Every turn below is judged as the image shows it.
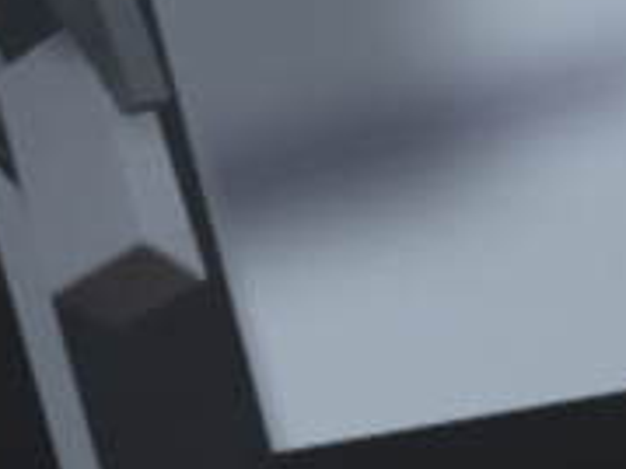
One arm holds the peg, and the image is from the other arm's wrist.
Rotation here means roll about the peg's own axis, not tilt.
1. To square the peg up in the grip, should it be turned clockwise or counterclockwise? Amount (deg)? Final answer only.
counterclockwise, 16°
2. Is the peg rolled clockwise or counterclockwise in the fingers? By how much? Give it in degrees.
clockwise, 16°
